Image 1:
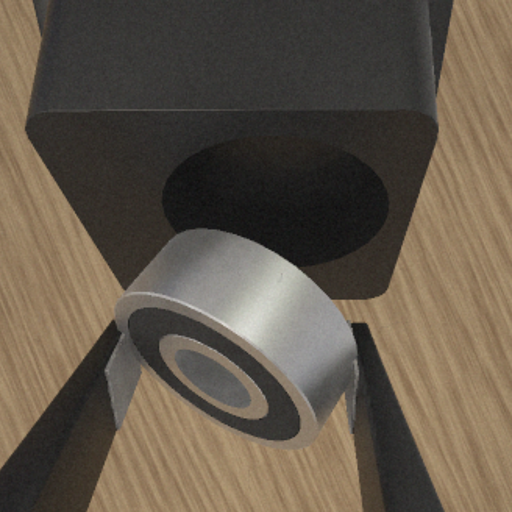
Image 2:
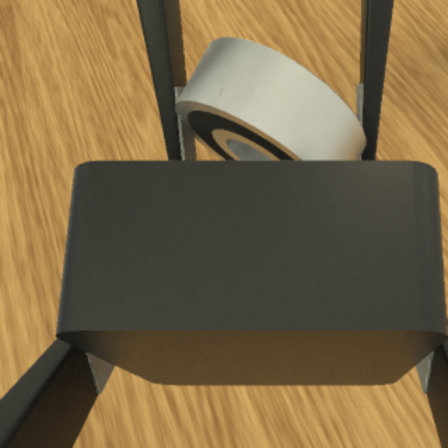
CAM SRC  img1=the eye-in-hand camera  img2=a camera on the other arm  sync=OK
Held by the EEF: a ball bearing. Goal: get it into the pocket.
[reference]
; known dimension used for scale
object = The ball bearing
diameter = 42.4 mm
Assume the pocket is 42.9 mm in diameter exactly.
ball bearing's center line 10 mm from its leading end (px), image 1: [228, 357]
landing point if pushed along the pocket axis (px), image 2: [254, 237]
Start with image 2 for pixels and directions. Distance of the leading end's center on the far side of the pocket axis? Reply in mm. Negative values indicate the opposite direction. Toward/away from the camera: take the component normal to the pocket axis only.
4.5
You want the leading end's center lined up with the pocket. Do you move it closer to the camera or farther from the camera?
closer
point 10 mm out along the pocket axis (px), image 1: [274, 260]
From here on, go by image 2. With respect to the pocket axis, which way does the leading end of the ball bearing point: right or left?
left
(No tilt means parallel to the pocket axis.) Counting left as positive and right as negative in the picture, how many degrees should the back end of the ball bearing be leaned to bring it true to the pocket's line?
26.7°
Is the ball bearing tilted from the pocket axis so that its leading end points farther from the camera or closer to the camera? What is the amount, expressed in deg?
15.7° farther
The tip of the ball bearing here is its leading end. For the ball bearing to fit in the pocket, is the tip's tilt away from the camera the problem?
Yes
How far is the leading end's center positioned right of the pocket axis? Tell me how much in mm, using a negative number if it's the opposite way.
3.9
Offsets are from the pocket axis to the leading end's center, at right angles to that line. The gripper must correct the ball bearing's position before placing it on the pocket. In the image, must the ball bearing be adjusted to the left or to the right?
To the left
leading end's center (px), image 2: [256, 160]
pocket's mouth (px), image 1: [275, 214]
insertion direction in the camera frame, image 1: [0.02, -0.95, 0.31]
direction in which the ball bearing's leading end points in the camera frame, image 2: [-0.48, 0.88, -0.02]
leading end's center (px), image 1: [256, 318]
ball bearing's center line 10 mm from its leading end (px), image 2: [276, 123]
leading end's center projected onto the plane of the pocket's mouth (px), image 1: [259, 228]
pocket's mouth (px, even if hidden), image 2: [236, 227]
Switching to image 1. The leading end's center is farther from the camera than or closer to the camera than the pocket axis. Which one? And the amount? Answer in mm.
5.1 mm farther
